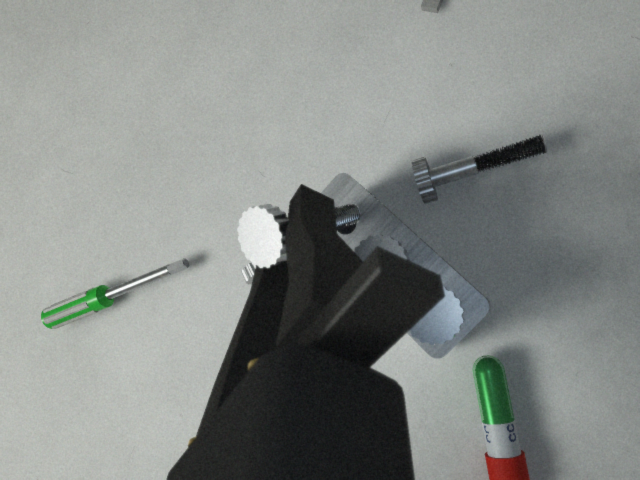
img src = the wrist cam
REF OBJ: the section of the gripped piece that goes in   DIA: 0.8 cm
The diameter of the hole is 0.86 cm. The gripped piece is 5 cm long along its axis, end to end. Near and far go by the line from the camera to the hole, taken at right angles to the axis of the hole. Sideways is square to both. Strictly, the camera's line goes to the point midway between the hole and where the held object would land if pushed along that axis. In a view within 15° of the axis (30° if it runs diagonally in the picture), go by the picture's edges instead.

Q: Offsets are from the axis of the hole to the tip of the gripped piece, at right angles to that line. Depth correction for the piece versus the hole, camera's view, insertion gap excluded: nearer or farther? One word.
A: farther
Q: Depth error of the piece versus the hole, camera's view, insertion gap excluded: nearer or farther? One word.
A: nearer
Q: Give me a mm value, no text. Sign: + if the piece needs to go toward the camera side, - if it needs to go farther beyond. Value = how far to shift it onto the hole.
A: -1.1
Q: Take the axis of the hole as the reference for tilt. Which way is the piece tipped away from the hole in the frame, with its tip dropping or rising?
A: rising
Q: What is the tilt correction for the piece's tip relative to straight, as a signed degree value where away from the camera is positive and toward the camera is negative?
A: +9°
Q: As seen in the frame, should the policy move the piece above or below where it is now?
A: Below
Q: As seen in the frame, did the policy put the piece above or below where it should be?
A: Above
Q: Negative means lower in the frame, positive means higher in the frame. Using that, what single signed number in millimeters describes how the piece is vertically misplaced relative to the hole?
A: +4.7 mm
